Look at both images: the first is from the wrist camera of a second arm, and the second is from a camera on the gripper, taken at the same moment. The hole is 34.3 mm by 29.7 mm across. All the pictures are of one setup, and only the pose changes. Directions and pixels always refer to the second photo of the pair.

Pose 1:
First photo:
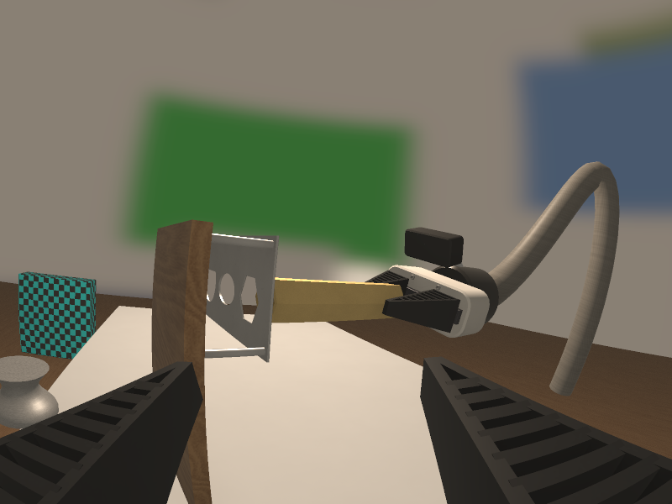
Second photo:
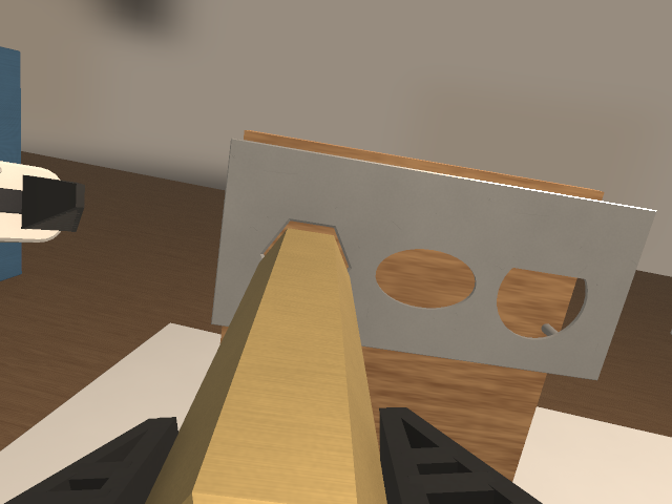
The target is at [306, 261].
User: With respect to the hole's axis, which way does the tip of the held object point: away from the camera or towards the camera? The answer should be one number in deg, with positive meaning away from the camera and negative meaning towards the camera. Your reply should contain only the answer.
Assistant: -0.2

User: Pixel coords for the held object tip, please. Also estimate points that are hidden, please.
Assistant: [304, 268]

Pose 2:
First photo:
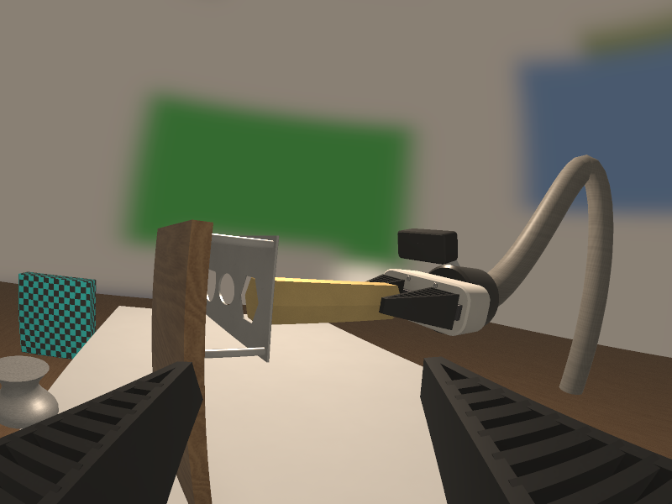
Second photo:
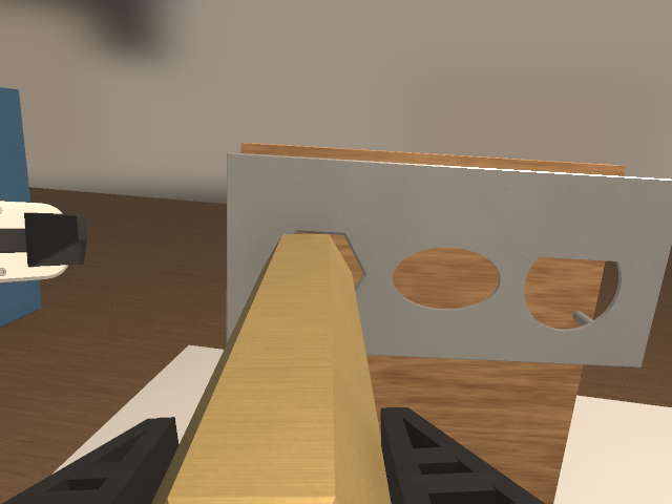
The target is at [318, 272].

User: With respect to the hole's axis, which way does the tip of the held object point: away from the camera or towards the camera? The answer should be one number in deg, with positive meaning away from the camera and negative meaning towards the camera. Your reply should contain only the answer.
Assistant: 0.0

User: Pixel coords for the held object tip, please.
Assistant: [306, 271]

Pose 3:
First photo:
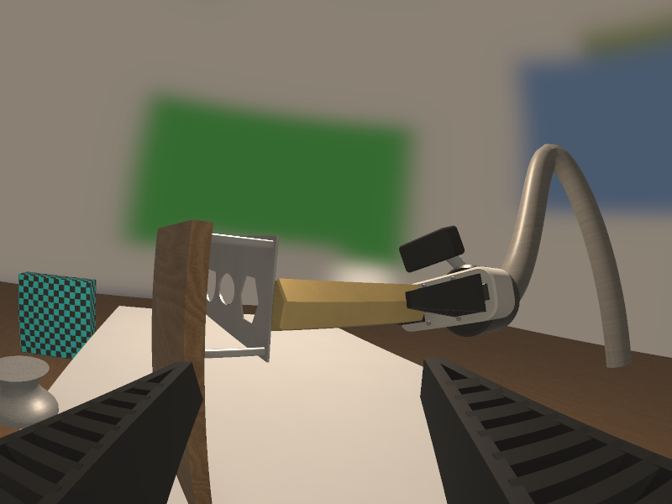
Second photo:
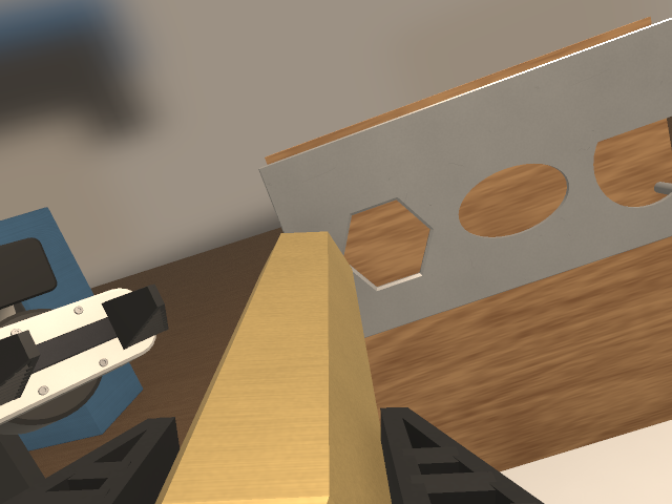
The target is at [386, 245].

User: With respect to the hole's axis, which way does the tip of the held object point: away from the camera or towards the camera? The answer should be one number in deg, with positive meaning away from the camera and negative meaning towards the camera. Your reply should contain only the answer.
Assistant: 0.0

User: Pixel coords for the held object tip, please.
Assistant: [306, 270]

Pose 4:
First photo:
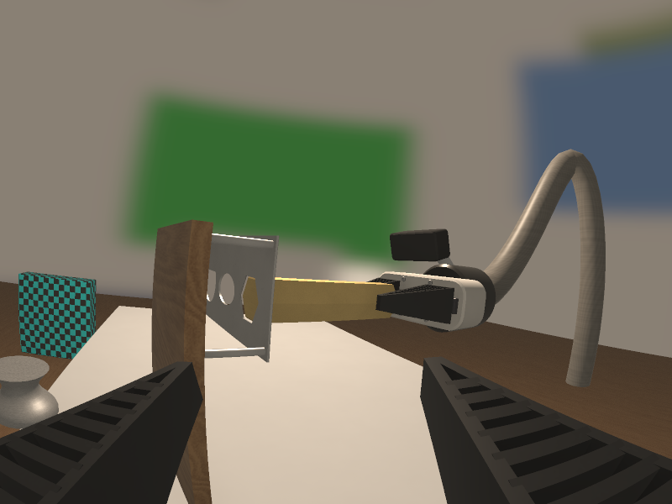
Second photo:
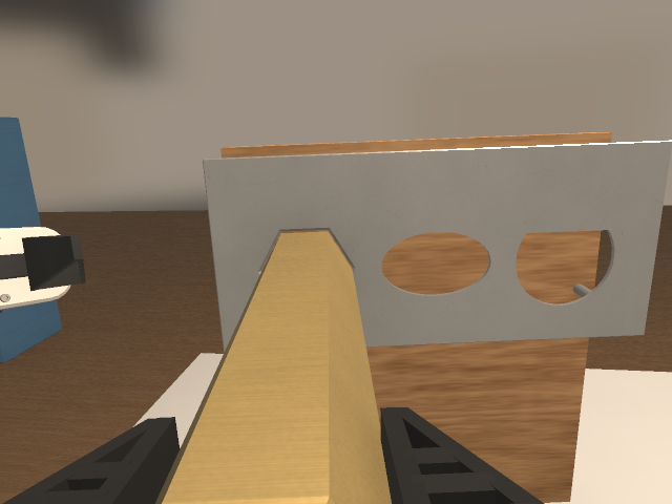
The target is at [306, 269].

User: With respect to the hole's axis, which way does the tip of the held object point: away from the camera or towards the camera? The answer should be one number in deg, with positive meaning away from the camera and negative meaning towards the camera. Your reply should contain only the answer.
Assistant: 0.0

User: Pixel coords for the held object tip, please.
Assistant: [306, 270]
